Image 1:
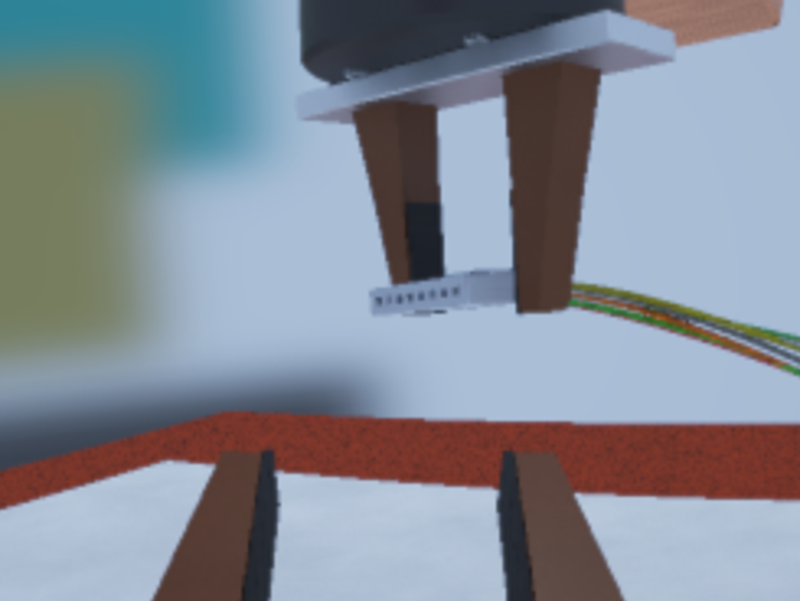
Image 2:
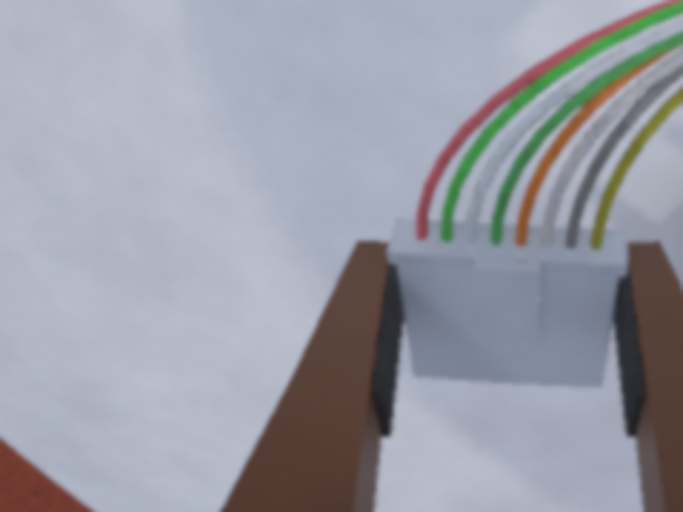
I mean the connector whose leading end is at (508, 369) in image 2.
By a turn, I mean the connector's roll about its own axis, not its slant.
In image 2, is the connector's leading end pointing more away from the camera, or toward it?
away
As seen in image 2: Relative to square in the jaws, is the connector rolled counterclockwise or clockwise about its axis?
clockwise
